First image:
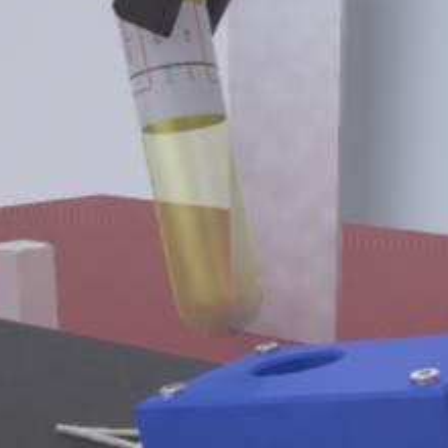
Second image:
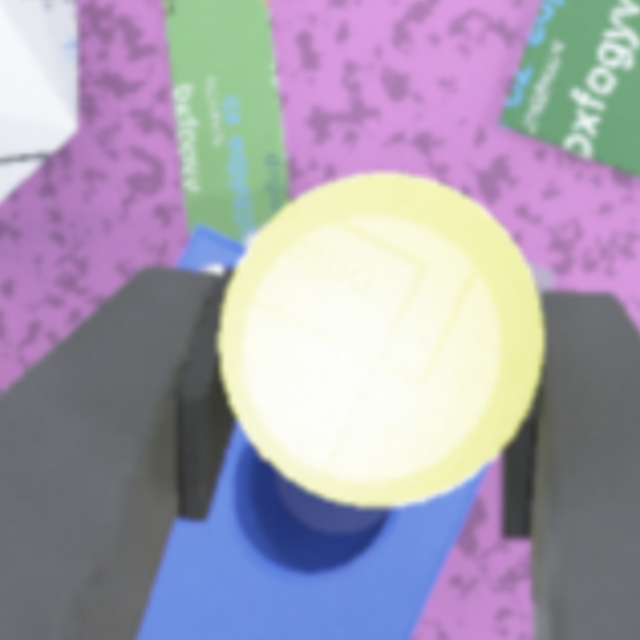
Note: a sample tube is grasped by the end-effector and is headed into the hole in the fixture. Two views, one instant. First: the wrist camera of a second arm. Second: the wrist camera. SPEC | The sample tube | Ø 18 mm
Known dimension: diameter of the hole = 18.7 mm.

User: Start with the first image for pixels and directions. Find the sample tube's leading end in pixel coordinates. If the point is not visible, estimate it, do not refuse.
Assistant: (227, 336)

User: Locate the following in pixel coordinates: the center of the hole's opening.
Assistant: (296, 362)

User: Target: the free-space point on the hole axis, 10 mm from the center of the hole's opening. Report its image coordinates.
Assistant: (287, 314)

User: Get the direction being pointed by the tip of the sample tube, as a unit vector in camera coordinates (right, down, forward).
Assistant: [0.19, 0.98, 0.06]

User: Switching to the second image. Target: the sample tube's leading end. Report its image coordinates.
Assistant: (357, 360)

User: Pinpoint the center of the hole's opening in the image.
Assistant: (312, 488)

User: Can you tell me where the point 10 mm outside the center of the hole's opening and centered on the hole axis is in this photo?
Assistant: (303, 496)

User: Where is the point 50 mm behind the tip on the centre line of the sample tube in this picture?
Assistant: (367, 350)

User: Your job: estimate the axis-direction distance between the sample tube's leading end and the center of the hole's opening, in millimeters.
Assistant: 6.9 mm

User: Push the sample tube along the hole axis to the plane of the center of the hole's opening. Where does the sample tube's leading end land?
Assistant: (361, 360)

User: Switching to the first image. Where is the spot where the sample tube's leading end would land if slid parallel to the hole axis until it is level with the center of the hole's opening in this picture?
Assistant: (233, 367)

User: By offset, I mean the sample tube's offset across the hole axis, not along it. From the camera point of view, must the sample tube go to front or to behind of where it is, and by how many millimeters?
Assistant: To front, 7.8 mm

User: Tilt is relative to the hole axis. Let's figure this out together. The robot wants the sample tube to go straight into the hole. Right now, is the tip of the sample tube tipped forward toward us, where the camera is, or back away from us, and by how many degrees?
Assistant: Forward toward us, 5 degrees.

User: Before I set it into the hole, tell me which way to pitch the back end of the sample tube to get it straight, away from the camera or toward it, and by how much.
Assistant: Toward the camera by 5°
